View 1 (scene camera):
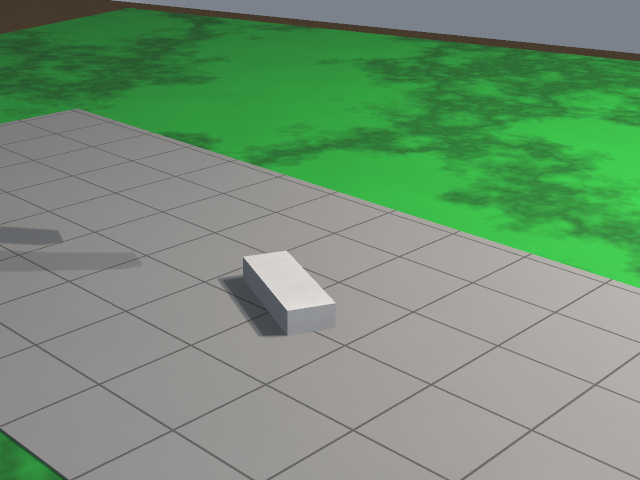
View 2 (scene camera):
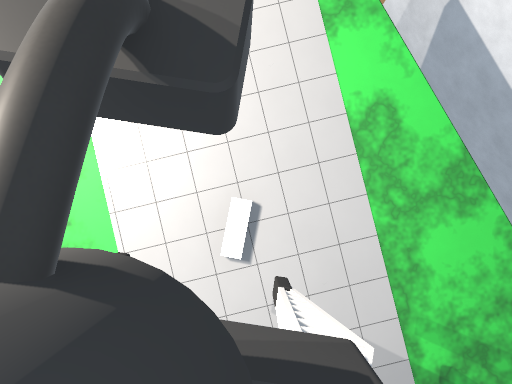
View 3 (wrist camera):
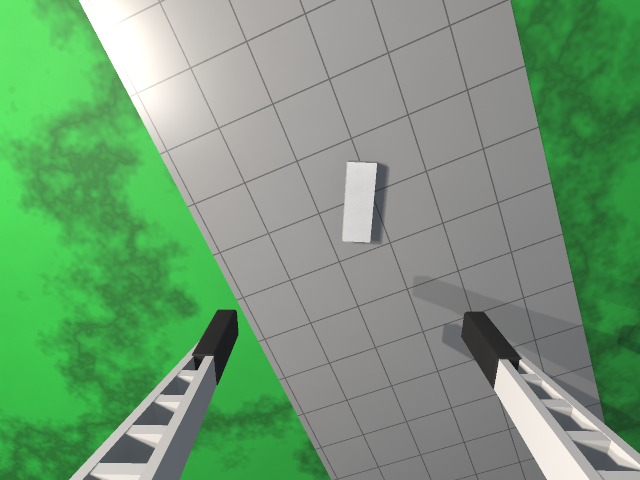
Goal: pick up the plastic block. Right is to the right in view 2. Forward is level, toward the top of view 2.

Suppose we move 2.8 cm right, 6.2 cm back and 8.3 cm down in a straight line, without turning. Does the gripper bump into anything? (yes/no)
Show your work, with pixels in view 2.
Path of the gripper's tip: (201, 274) to (247, 330)
Height above the table: 13.1 cm to 4.9 cm
Nothing is in the way.
Answer: no
